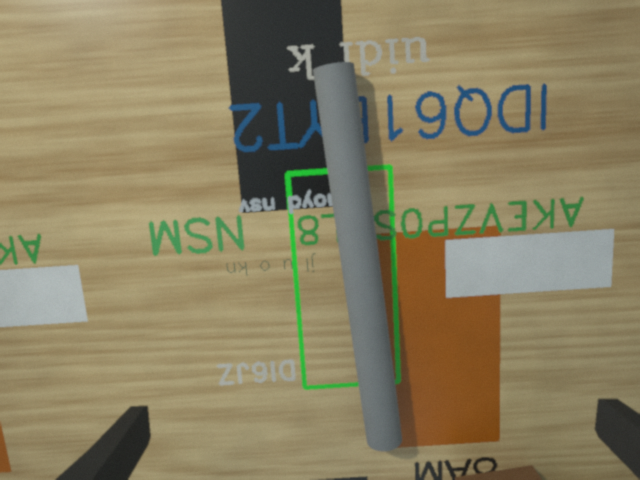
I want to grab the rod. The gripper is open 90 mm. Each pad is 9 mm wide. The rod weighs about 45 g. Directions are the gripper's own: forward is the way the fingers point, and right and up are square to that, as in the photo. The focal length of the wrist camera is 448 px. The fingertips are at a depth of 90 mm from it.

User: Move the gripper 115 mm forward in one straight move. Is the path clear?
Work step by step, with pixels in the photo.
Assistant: Path of the gripper's tip: (372, 417) to (342, 271)
Height above the table: 138 mm to 23 mm
Nothing is in the way.
Answer: Yes
